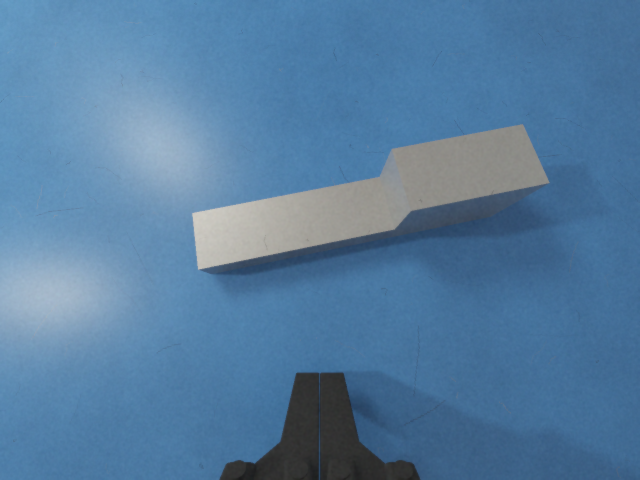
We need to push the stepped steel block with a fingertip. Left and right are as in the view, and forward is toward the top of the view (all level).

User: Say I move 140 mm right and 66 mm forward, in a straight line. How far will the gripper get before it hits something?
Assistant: All the way

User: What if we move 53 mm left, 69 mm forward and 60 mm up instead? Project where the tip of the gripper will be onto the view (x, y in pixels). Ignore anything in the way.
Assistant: (99, 131)
